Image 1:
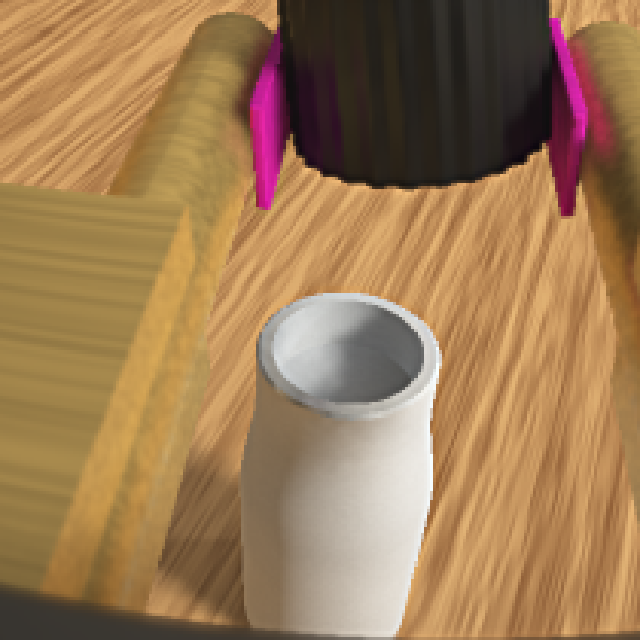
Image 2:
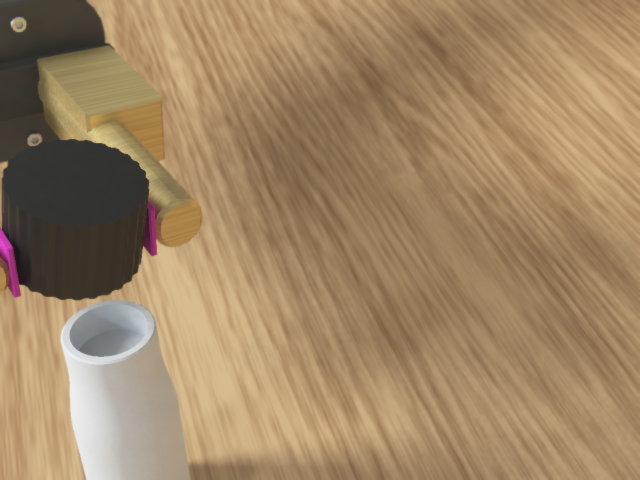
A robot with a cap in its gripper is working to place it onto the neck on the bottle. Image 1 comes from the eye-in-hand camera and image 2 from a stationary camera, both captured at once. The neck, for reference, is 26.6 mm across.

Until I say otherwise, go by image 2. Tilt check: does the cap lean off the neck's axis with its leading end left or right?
Left
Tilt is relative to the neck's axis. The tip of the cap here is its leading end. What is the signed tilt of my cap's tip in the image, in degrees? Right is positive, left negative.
-11°
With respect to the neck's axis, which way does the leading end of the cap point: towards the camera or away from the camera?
Away
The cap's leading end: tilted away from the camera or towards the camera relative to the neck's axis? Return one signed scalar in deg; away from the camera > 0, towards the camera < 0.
6
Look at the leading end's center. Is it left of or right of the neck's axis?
Left
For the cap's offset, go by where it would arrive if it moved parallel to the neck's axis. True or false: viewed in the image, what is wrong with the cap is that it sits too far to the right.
False
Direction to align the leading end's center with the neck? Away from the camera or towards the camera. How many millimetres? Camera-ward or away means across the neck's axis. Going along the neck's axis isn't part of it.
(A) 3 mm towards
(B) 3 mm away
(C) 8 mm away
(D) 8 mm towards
C
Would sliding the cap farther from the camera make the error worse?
No
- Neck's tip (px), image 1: (348, 349)
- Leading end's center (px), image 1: (422, 130)
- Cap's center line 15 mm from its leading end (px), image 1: (415, 22)
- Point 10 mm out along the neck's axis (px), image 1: (353, 300)
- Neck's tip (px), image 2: (108, 329)
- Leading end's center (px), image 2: (73, 253)
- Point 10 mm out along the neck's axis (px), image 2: (103, 302)
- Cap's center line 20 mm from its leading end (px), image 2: (76, 191)
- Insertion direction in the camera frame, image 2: [0.02, 0.79, 0.61]
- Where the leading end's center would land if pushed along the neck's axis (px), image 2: (95, 353)
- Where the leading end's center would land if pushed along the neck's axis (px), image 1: (396, 321)
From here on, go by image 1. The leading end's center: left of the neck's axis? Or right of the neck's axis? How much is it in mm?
Right, 7 mm
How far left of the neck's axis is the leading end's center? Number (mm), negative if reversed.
-7
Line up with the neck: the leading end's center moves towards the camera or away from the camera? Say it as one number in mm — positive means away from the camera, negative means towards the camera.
-7
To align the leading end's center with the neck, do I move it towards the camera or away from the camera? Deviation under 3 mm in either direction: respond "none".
Towards
